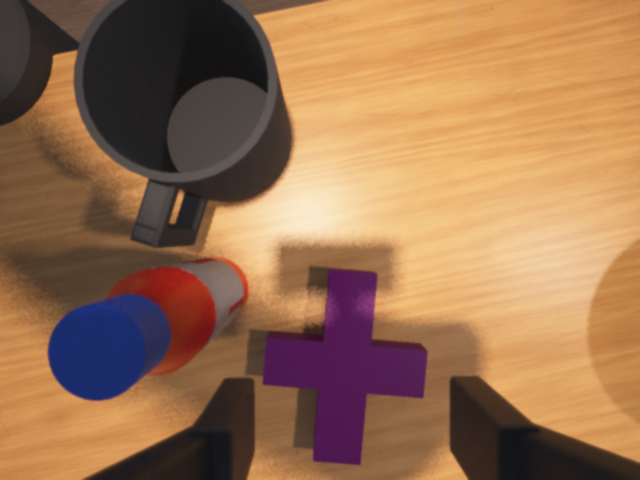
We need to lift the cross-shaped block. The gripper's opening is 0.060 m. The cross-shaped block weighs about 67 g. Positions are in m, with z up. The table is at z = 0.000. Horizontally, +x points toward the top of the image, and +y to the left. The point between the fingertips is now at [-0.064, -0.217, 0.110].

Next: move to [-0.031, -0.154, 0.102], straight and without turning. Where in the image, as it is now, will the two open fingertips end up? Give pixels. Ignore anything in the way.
[66, 305] and [249, 303]

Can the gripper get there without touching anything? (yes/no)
no
